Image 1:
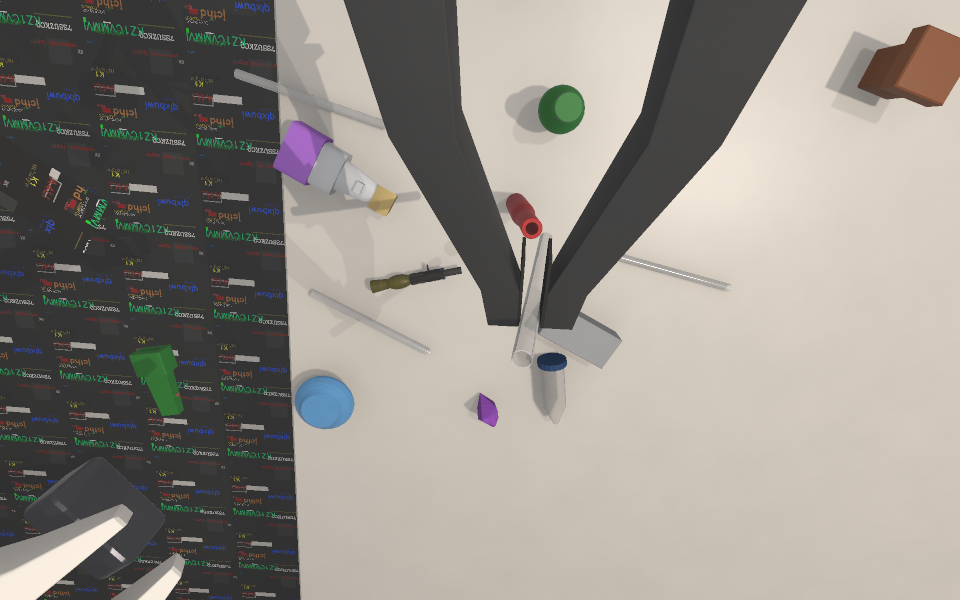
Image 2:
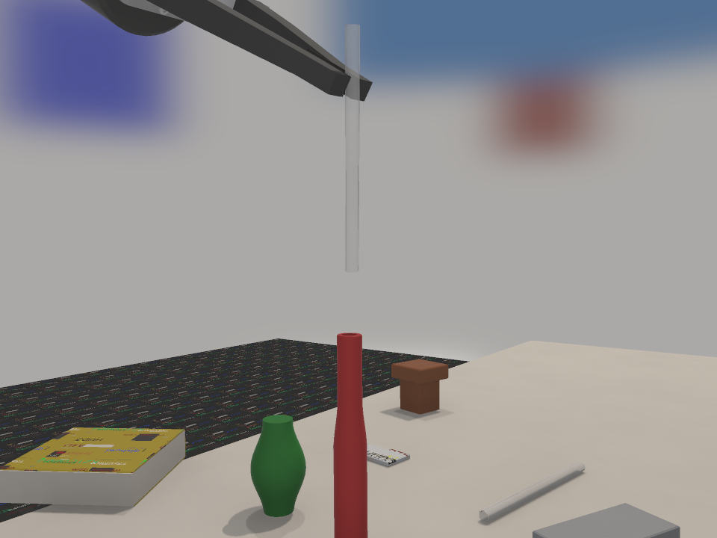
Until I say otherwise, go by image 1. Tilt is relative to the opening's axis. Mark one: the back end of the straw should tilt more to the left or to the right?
right

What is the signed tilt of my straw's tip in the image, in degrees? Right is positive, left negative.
11°

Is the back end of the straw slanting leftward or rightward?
It slants leftward.

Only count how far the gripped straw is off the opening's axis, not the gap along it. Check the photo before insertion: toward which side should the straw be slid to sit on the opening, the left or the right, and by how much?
The left, 4 mm

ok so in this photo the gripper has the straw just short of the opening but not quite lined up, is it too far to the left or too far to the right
too far to the right

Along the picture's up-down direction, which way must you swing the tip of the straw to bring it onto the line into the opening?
Downward

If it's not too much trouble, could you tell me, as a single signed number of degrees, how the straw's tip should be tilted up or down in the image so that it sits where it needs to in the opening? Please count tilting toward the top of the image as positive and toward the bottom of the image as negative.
-8°

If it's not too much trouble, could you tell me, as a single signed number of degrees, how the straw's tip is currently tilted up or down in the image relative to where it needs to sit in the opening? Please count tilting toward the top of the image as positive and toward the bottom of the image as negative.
+8°
